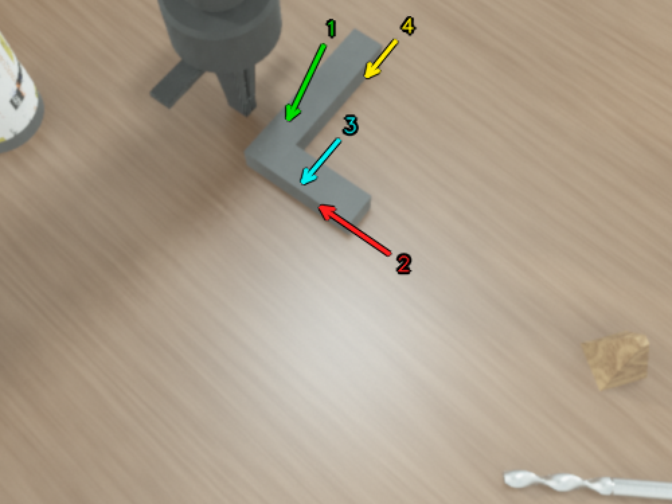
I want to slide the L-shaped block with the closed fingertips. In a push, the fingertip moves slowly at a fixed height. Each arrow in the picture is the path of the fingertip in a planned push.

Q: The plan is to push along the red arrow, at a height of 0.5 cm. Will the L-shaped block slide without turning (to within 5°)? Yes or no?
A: No
